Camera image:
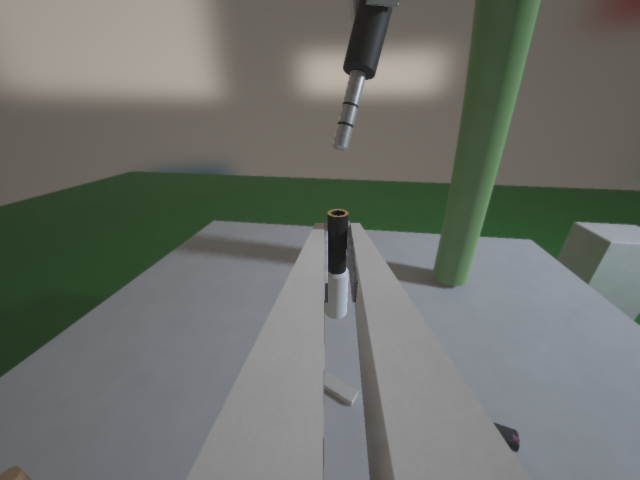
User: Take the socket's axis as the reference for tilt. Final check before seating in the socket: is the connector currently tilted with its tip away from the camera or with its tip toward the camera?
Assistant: It is tilted with its tip 18.4° toward the camera.

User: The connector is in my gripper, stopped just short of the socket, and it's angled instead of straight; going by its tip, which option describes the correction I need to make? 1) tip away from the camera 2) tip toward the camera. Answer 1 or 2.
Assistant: 1

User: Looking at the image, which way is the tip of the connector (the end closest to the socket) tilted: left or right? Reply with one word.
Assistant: left
